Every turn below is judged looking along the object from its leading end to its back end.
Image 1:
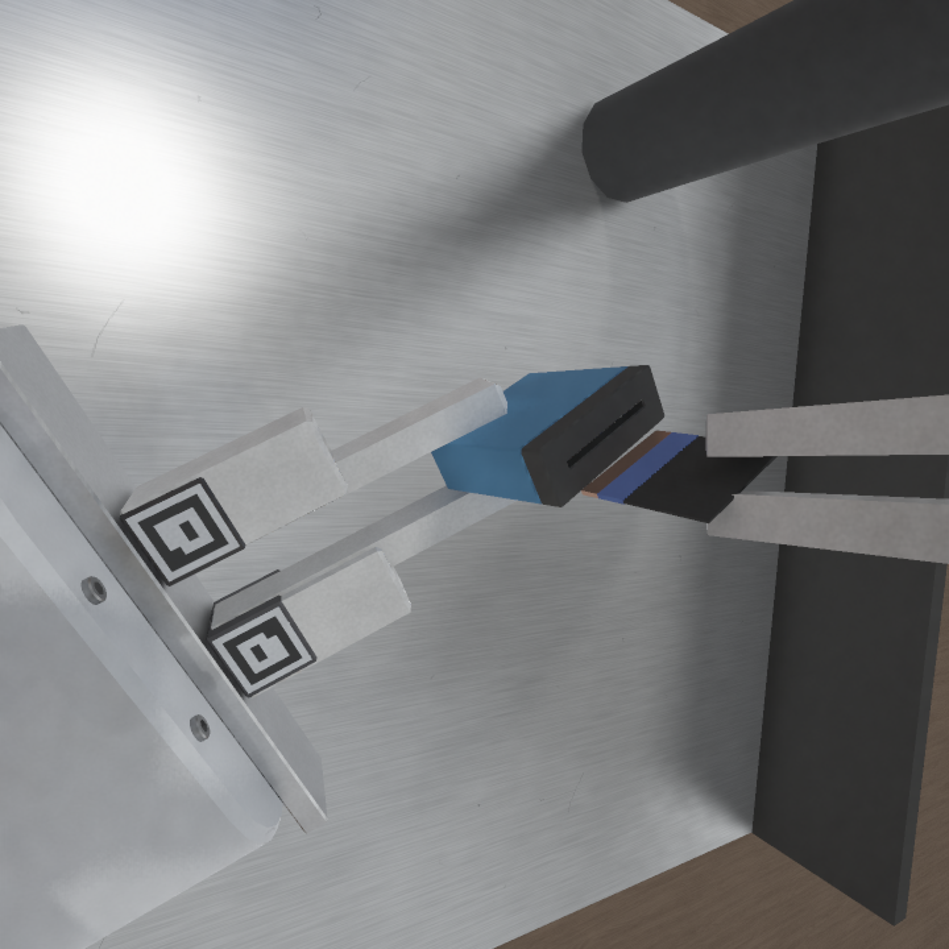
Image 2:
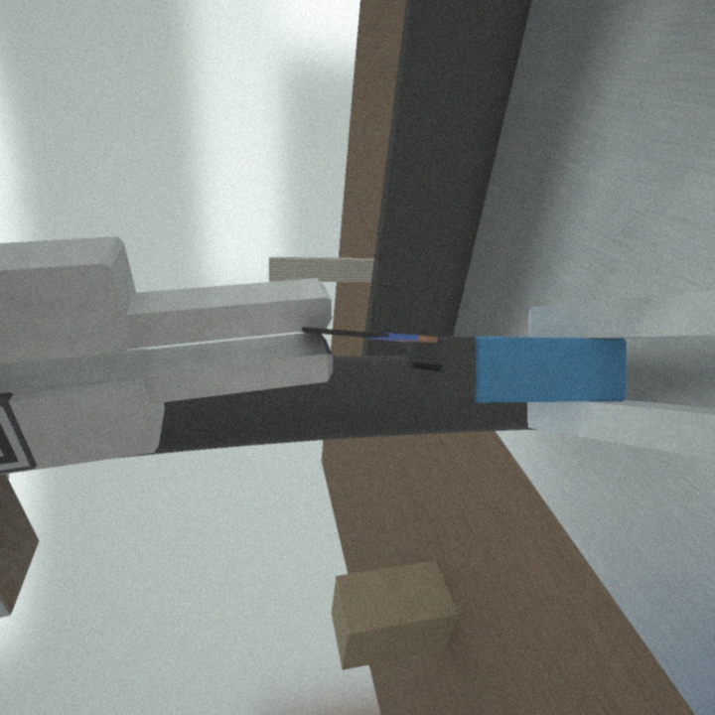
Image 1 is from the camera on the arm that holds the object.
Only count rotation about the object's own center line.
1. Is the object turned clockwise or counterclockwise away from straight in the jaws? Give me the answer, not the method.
clockwise
